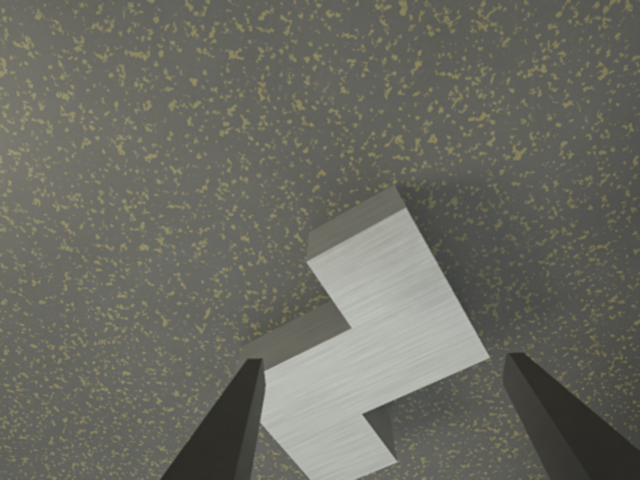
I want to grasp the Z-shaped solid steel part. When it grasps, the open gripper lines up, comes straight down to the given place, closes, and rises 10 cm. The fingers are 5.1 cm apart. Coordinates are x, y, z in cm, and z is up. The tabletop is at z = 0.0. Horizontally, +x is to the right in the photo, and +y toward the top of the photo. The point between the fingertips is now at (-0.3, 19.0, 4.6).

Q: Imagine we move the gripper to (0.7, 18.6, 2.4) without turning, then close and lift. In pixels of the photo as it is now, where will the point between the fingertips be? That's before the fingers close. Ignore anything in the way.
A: (410, 325)

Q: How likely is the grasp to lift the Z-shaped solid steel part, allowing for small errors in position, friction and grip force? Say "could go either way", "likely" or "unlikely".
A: unlikely

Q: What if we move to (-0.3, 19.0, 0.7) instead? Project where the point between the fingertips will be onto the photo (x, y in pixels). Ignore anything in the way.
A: (367, 280)

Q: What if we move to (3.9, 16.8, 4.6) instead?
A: (558, 446)
